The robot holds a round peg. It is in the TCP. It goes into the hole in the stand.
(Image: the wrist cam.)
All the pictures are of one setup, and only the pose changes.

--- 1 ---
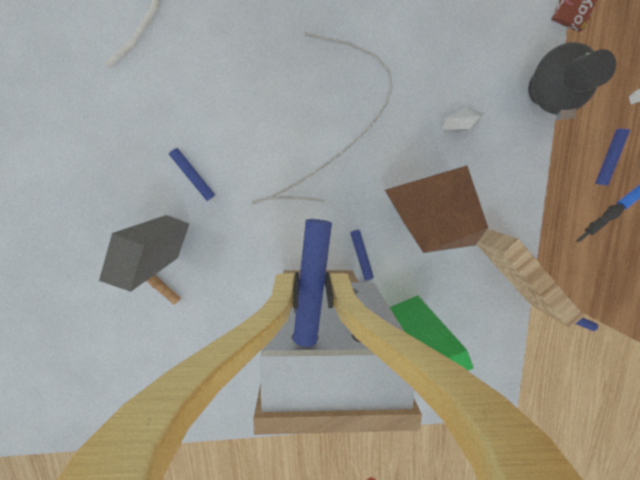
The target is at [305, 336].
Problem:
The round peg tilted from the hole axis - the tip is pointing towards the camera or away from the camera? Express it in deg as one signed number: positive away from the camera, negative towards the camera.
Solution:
1.2

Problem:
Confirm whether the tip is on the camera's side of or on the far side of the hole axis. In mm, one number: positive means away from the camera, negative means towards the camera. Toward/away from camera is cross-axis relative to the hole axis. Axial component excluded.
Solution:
-3.7

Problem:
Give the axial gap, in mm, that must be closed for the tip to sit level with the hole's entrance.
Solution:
0.9 mm

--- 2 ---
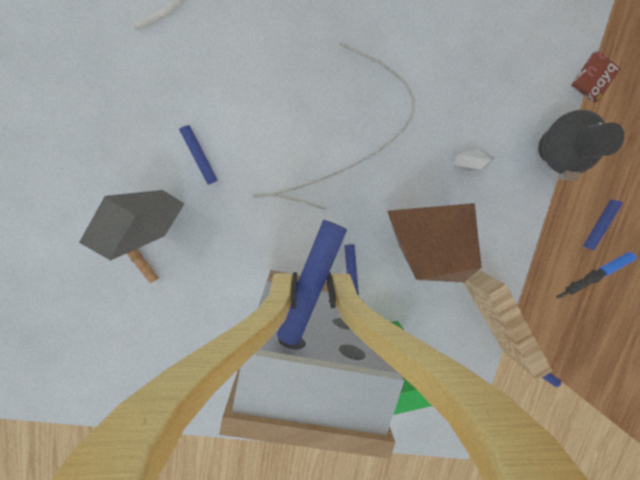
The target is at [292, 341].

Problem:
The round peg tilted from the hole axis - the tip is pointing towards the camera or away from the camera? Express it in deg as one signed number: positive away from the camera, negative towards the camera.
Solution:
-0.7

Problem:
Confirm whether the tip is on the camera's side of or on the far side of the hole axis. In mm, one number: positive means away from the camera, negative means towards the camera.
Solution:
-0.4

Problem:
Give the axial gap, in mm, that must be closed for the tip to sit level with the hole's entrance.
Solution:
1.5 mm

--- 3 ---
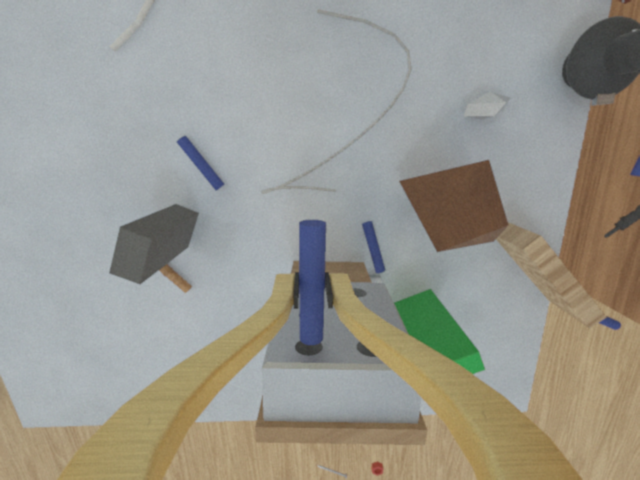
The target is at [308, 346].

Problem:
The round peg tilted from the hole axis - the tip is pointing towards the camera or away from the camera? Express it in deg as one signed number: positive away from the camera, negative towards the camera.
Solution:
1.7

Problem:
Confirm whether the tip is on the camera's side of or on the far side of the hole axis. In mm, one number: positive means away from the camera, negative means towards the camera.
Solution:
2.4

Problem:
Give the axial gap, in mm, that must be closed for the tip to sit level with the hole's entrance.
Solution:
2.5 mm

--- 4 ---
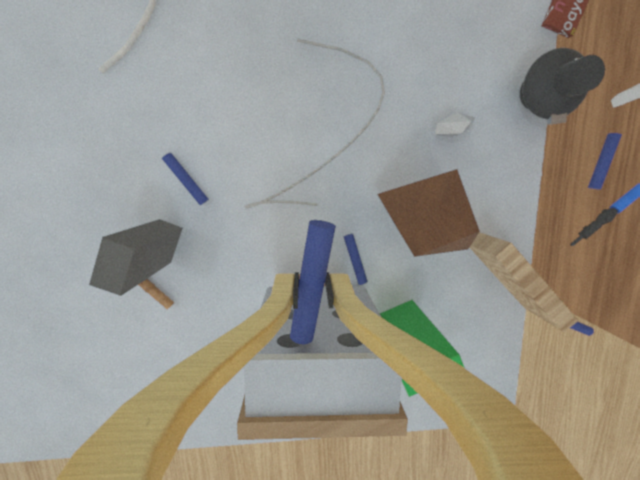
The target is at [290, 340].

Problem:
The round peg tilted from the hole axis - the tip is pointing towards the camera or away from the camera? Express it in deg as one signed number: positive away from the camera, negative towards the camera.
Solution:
7.8

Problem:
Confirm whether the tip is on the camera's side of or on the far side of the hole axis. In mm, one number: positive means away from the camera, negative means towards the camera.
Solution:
-0.7

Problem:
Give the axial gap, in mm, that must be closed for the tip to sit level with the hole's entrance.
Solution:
2.0 mm

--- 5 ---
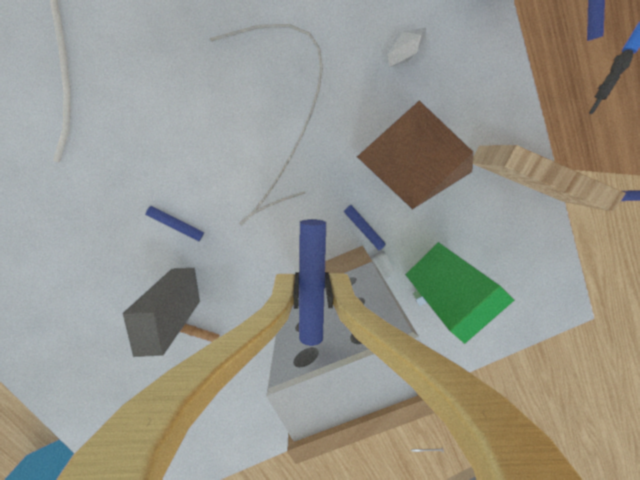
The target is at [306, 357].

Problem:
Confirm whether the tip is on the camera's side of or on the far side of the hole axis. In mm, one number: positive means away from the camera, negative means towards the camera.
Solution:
1.4

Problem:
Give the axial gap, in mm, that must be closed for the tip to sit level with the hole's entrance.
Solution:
5.1 mm

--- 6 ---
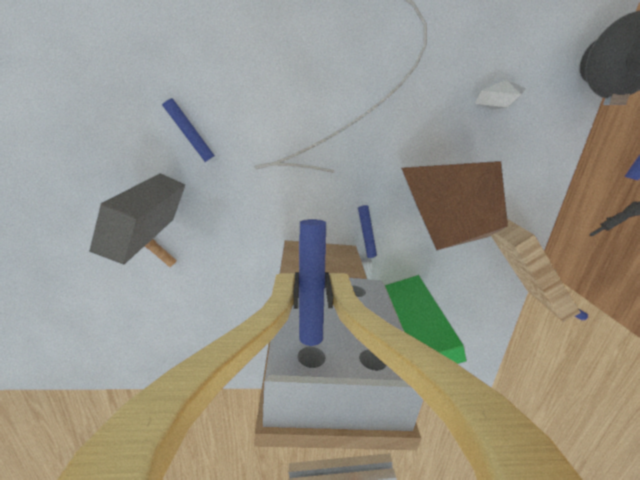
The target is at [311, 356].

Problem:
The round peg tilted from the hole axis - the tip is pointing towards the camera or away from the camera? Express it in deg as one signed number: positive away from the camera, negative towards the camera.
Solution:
-6.9

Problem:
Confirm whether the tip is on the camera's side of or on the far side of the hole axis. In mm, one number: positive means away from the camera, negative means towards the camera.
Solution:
5.2

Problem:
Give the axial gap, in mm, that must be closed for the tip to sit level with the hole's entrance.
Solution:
4.3 mm

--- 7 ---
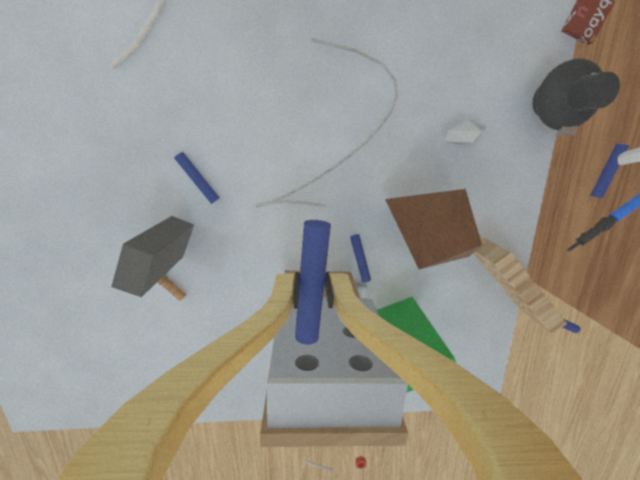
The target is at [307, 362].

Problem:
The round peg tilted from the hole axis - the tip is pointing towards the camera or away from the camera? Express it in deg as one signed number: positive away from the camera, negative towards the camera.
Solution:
1.5

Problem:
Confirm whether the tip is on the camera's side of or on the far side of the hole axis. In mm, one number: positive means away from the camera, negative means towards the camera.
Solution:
-9.5

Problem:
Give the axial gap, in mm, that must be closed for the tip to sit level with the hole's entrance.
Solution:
19.9 mm

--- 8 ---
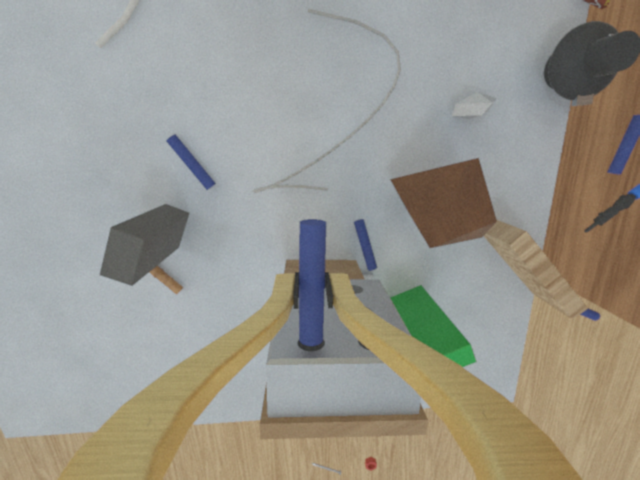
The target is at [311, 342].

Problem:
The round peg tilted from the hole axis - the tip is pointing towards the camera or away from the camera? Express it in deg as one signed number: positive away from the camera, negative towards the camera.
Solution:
0.0

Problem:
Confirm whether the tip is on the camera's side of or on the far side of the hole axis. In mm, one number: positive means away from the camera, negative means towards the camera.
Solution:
0.0

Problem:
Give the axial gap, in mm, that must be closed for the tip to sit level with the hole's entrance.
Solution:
1.9 mm
